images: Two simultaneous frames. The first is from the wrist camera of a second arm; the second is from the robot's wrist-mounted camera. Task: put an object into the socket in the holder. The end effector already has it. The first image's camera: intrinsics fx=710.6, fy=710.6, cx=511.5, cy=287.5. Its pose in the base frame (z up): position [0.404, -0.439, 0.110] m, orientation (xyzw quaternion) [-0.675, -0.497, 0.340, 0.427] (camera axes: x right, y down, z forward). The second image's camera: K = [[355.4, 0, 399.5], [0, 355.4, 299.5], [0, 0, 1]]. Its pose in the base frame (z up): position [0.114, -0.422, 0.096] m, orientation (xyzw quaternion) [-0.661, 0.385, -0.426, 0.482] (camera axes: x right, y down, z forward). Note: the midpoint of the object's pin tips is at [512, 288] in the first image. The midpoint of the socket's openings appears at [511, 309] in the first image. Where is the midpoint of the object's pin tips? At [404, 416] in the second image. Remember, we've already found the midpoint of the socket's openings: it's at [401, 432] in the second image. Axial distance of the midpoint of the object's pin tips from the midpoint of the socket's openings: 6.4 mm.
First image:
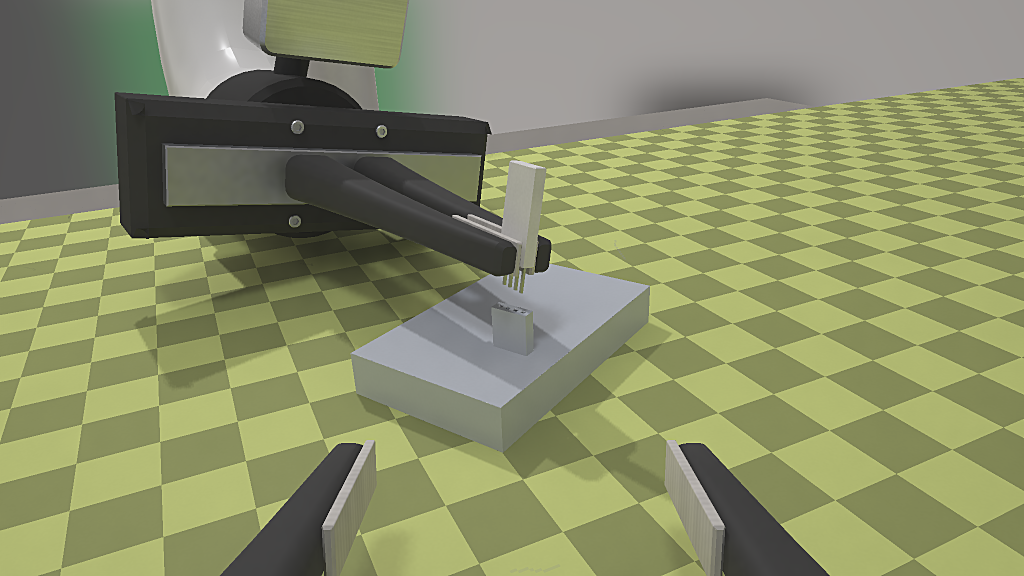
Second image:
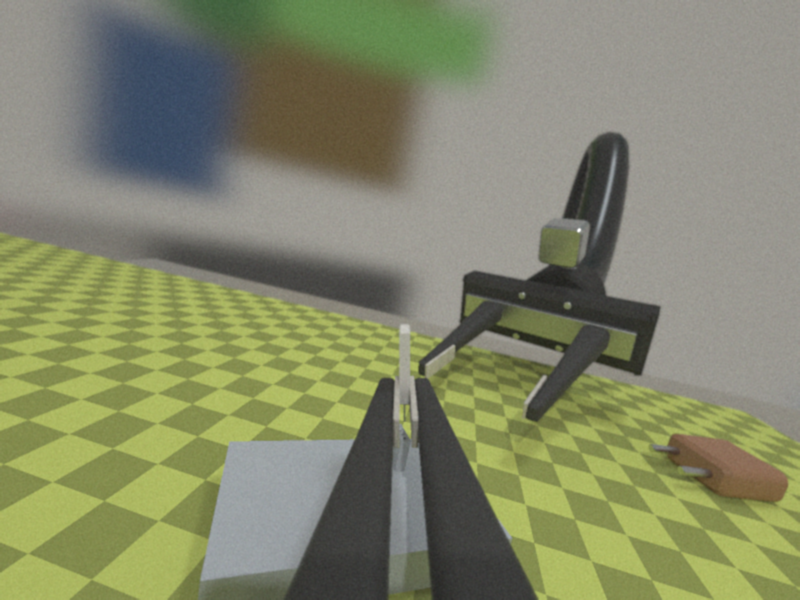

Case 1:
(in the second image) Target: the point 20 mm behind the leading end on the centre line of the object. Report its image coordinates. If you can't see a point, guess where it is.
[404, 365]
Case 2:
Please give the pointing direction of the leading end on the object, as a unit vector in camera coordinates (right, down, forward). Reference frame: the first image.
[-0.12, 0.95, 0.29]
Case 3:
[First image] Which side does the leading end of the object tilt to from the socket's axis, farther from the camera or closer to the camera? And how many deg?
7 deg closer
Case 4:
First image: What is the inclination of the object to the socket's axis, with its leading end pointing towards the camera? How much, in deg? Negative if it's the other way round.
7
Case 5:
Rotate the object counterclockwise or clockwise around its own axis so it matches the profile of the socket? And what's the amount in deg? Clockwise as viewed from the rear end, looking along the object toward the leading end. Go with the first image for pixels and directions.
19 deg counterclockwise
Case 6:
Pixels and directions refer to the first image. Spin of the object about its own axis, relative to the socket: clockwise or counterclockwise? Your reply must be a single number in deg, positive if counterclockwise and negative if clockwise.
-19
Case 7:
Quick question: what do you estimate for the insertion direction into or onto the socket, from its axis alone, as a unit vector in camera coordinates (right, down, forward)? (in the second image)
[-0.19, 0.97, 0.17]
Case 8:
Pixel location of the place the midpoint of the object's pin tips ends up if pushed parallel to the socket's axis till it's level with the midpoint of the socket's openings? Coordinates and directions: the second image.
[401, 431]
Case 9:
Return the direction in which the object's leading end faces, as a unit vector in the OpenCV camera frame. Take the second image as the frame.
[0.00, 0.98, 0.18]
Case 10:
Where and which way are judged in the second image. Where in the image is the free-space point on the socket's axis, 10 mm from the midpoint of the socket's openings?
[406, 407]
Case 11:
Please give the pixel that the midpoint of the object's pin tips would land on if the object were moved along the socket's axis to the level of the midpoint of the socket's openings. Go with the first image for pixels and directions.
[513, 309]
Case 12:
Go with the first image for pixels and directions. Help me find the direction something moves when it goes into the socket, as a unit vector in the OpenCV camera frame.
[0.04, 0.91, 0.41]
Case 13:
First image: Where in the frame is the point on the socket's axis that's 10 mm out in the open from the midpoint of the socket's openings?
[510, 275]
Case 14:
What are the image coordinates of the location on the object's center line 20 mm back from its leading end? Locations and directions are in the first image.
[521, 216]
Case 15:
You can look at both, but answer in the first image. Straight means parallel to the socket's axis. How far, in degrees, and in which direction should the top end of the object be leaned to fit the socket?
9° to the left
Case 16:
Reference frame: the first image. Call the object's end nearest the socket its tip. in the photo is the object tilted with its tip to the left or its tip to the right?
left
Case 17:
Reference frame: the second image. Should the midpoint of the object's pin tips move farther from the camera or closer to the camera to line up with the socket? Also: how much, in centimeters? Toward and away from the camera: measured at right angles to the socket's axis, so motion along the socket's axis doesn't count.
0.06 cm closer
